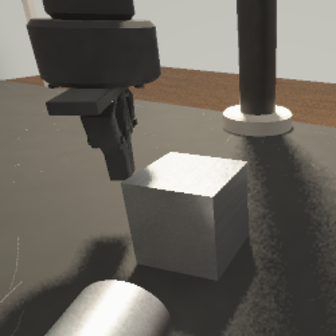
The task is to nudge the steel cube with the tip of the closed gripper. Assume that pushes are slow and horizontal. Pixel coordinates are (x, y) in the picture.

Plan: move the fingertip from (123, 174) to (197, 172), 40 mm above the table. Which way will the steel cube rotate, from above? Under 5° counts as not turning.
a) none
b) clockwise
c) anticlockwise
b

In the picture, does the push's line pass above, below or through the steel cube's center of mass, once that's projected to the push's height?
Above it

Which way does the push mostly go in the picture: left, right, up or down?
right
